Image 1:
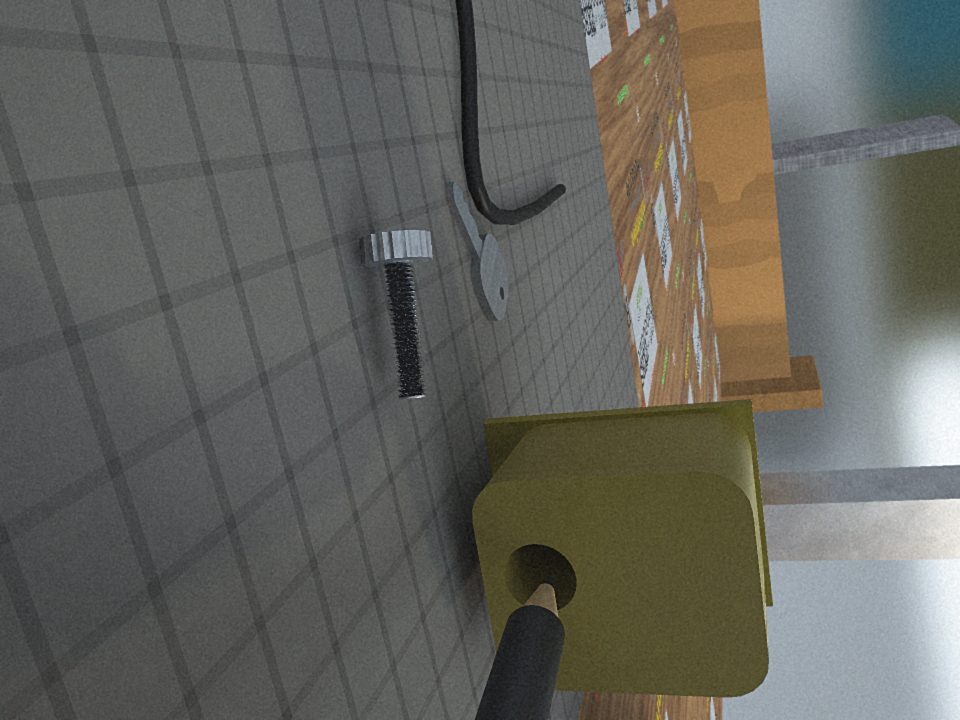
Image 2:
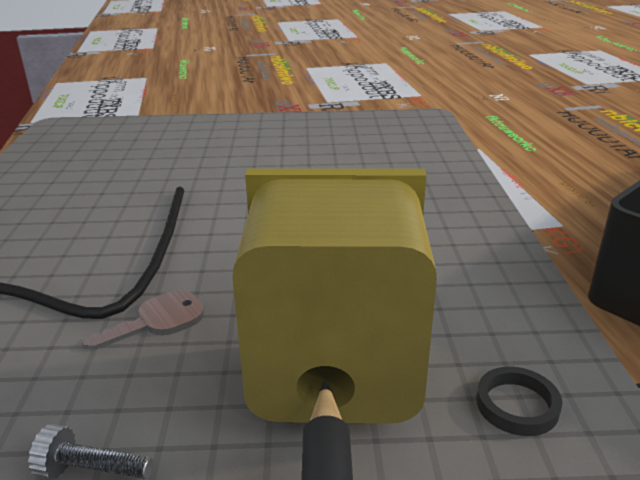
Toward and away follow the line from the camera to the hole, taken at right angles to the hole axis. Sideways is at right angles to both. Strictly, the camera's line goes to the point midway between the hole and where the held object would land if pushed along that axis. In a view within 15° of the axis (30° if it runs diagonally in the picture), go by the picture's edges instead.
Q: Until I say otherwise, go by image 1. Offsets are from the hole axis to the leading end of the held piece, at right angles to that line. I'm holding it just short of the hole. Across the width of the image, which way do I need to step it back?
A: To the left.
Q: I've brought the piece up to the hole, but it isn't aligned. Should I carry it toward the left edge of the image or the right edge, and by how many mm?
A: The left edge, 1.9 mm
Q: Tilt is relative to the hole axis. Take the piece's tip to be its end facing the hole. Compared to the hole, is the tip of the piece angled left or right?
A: Left.
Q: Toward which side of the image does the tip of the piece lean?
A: Left
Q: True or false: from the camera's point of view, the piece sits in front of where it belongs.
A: True
